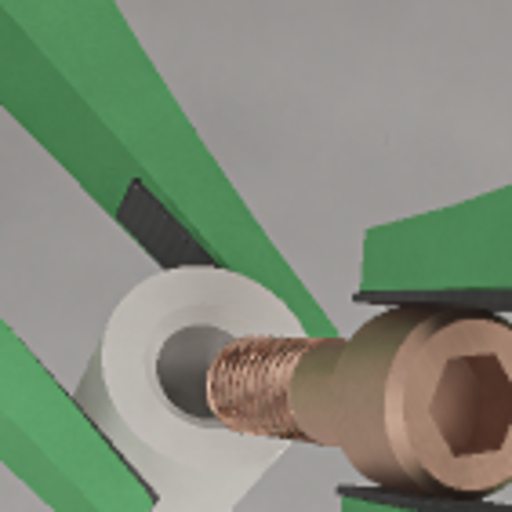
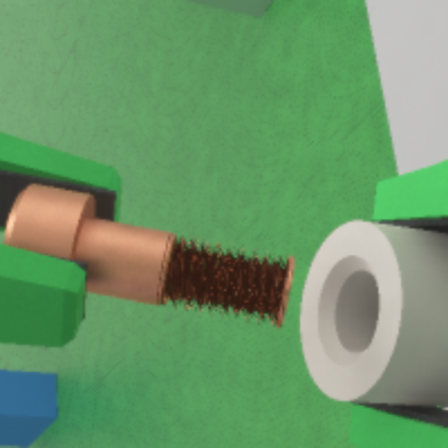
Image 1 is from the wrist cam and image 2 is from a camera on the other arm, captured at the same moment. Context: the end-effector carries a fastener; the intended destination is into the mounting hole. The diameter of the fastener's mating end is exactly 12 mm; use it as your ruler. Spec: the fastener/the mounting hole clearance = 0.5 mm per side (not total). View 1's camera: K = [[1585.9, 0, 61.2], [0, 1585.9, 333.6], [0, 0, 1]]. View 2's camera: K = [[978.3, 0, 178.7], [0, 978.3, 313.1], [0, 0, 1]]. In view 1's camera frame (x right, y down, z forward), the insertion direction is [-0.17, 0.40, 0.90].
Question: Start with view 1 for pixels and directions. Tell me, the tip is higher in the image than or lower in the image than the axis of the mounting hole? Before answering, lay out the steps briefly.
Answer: Tip at (247, 384), mounting hole at (210, 365)
Gap along the axis ≈ 7.4 mm
Pushed straight in, it lands at (231, 406)
Its miss has a component of 40.1 px down in the image
Scale that way ≈ 7.46 px/mm
Offset = 40.1 / 7.46 = 5.4 mm
Final answer: lower
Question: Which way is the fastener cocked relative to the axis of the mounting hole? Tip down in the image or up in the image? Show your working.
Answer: Tip at (247, 384)
30 mm back along its center line: (392, 397)
If it were straight, that would be at (329, 275)
The difference has a component of 104.5 px down in the image
At about 8.96 px/mm, that's 104.5 / 8.96 = 11.7 mm
Its rear end leans asin(11.7 / 30) = 23° that way, so its tip points up in the image
Final answer: up
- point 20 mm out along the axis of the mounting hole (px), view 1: (255, 297)
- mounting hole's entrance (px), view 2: (346, 310)
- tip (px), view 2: (288, 292)
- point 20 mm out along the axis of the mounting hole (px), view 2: (229, 298)
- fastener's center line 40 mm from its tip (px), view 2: (37, 244)
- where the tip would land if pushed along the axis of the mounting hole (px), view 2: (328, 297)
